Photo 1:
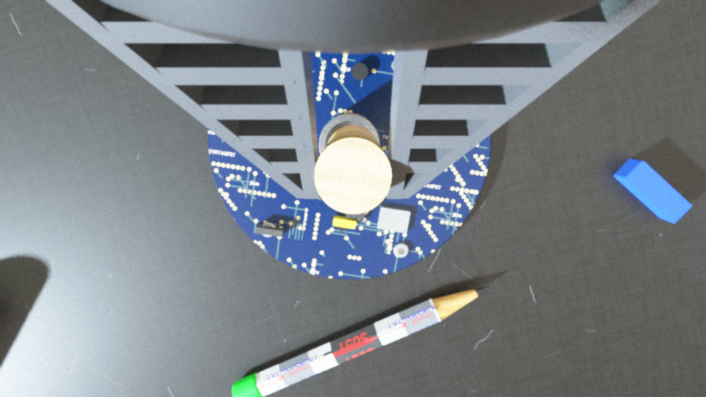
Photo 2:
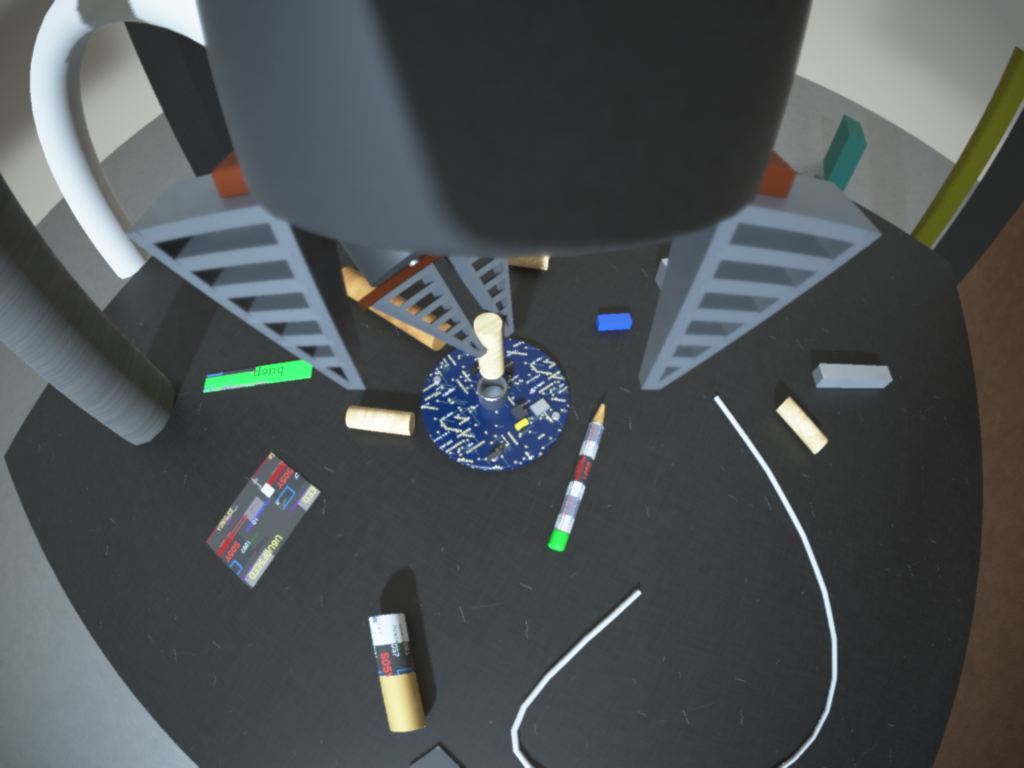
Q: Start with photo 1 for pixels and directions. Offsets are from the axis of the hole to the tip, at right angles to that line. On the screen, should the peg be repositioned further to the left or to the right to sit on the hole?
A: It should be repositioned further to the left.
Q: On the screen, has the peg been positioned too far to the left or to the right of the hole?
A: It has been positioned too far to the right.
